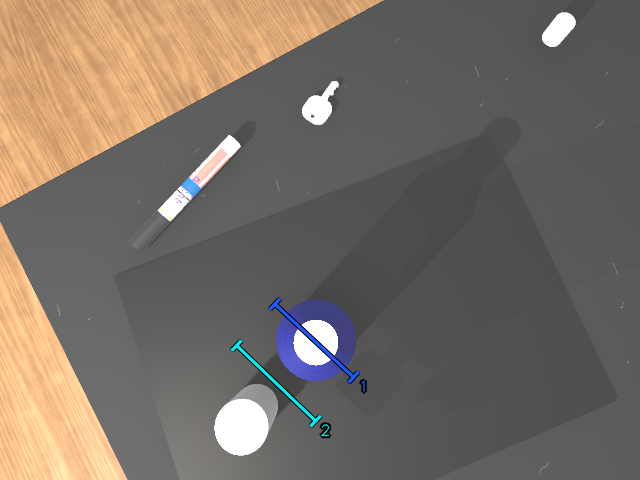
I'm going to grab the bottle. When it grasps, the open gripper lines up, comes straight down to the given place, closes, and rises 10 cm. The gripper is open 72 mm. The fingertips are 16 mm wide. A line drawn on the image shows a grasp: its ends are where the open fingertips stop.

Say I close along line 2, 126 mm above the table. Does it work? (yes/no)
no
